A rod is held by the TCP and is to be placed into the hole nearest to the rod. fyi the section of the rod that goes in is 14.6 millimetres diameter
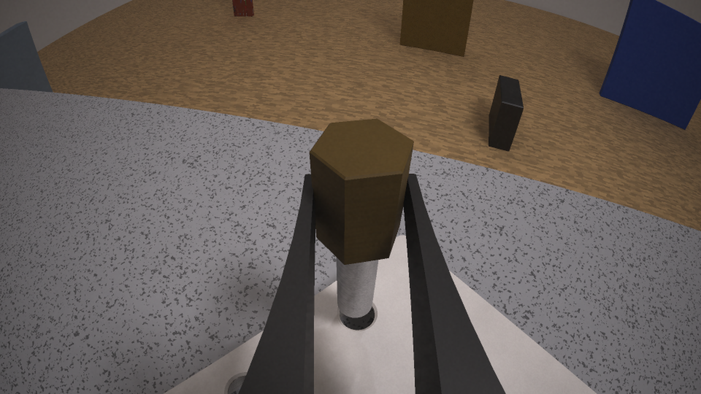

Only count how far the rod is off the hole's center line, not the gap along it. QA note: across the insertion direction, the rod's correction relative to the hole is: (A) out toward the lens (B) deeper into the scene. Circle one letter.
B
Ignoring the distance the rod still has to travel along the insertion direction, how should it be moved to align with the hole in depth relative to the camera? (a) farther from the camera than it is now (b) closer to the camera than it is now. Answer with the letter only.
a
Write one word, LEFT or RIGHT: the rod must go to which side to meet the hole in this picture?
RIGHT
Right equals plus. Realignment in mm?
1.3 mm
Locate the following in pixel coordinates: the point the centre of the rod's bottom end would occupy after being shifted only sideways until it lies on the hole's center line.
(358, 298)
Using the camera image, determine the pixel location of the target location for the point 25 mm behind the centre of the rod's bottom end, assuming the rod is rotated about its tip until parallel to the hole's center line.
(356, 269)
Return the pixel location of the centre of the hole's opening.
(357, 313)
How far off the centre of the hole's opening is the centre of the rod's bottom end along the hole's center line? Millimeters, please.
13.7 mm
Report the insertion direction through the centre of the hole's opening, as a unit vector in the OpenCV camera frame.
[0.00, 0.70, 0.72]
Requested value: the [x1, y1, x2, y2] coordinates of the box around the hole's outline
[339, 297, 375, 329]
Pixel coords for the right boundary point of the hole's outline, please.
(375, 314)
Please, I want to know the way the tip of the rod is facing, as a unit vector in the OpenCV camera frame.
[0.00, 0.70, 0.72]
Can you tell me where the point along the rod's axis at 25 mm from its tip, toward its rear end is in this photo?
(356, 269)
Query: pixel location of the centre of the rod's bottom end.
(354, 302)
